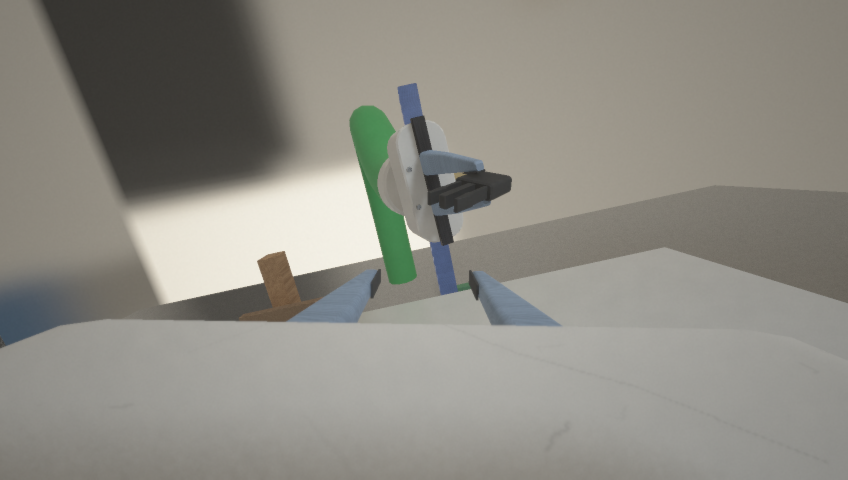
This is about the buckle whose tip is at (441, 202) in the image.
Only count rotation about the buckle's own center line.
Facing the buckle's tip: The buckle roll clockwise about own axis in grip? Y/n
yes
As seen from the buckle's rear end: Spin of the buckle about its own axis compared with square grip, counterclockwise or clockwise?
counterclockwise
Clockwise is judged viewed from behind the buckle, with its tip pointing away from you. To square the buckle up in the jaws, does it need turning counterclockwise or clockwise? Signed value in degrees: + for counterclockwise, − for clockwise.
-17
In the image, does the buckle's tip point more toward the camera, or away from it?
toward
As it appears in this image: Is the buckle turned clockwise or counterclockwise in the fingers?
clockwise
